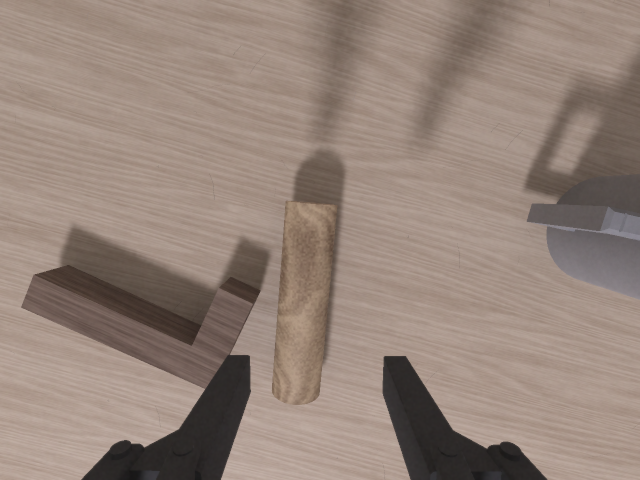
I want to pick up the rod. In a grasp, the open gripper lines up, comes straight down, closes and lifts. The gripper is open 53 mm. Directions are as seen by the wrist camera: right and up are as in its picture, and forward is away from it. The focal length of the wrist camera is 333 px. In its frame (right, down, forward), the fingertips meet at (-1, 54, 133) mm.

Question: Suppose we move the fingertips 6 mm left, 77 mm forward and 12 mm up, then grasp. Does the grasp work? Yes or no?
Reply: No

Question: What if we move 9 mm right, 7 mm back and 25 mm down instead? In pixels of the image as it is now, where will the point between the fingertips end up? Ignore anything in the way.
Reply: (339, 447)

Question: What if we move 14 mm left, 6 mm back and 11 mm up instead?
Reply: (280, 352)
